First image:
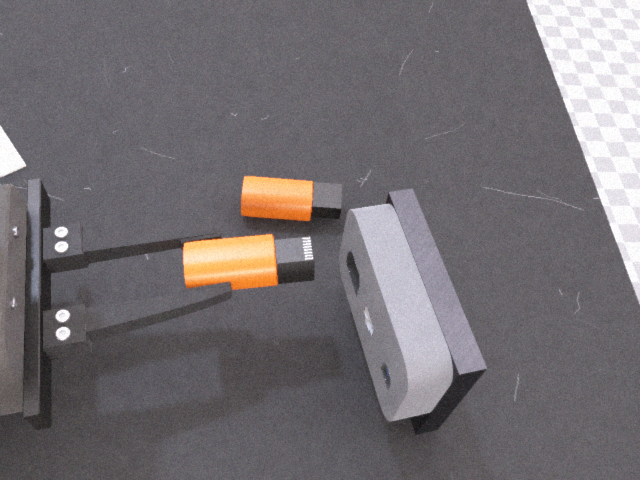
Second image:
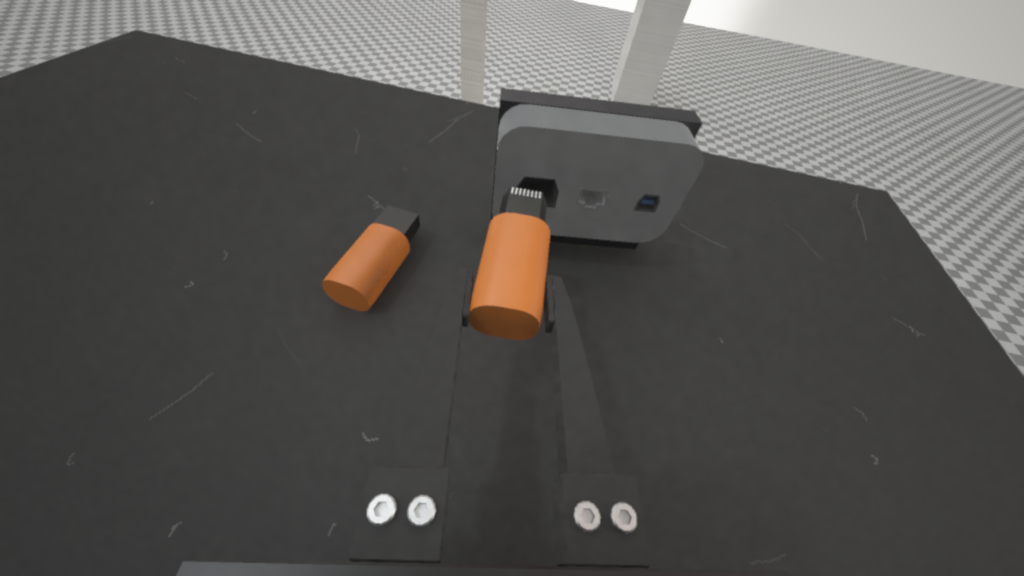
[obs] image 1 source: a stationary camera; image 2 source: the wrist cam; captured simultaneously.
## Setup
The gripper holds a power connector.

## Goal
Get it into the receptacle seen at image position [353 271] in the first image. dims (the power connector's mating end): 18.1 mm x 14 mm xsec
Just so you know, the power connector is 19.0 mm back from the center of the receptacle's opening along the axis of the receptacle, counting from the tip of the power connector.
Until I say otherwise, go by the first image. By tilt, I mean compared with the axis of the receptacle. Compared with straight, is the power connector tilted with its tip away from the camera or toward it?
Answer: It's tilted with its tip toward the camera.
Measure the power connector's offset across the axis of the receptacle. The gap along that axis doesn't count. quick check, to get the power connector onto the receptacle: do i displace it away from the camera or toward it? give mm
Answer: away from the camera, 3.6 mm
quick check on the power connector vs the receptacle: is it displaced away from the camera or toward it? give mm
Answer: toward the camera, 3.6 mm
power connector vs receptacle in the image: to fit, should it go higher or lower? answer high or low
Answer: low
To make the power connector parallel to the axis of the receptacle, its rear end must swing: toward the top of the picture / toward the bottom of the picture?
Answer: Down
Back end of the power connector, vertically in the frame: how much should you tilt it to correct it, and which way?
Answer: 4°, down
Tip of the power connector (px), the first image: (312, 256)
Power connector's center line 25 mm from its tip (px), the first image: (258, 261)
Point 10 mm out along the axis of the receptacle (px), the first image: (333, 274)
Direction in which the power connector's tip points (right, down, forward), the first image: [0.99, -0.09, 0.09]
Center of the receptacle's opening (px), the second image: (537, 192)
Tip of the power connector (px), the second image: (524, 202)
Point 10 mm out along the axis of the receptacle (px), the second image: (537, 206)
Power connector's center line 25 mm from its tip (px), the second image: (516, 247)
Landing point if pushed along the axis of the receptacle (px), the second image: (524, 175)
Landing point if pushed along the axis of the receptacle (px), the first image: (351, 249)
